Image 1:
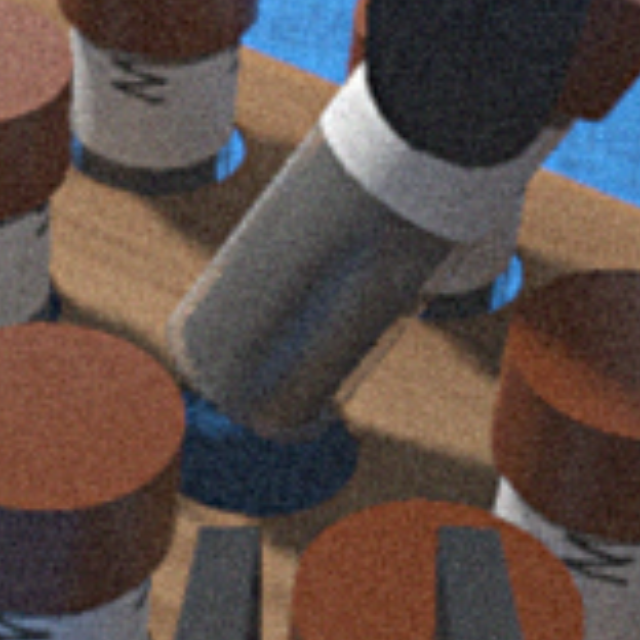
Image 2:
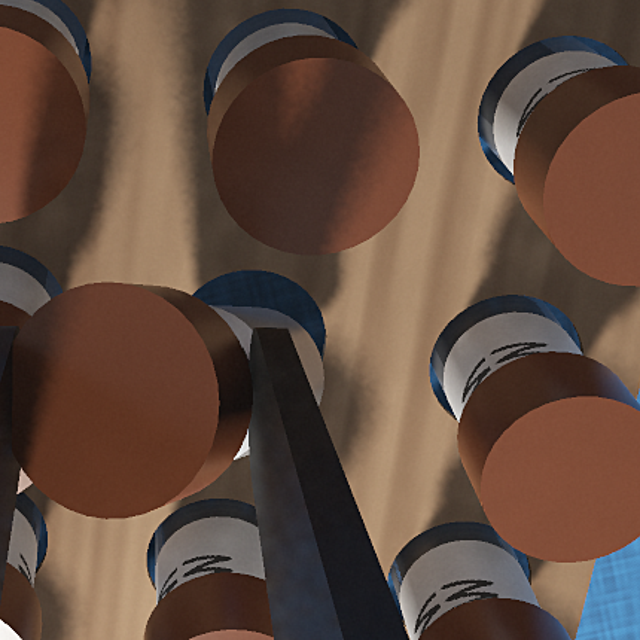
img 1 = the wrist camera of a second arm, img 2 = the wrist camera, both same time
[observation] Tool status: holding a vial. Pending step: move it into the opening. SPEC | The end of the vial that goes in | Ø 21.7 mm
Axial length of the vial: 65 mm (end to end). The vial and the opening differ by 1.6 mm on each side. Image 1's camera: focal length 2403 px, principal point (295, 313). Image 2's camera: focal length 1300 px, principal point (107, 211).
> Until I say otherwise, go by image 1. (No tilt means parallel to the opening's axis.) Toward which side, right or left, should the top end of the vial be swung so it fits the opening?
left
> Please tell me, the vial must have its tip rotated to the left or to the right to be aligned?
To the right.
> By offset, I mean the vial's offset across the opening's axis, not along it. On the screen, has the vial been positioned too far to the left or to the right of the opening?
It has been positioned too far to the left.
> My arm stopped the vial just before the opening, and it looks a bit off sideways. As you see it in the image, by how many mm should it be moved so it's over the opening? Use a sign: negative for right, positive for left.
-2.0 mm
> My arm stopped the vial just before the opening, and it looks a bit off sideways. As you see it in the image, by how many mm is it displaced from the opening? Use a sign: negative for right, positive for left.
+2.0 mm
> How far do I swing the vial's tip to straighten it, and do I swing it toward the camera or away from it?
11.3°, away from the camera
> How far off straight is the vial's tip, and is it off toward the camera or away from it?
11.3°, toward the camera
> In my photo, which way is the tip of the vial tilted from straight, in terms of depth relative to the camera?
Toward the camera
